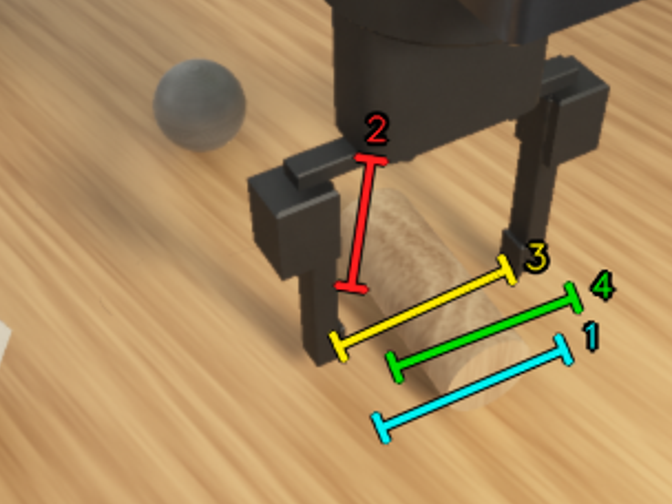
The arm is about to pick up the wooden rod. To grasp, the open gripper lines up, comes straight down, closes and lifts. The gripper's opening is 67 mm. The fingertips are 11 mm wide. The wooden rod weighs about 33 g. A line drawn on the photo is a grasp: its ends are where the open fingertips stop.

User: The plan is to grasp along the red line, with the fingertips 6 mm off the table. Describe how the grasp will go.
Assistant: A finger hits the wooden rod on the way in.
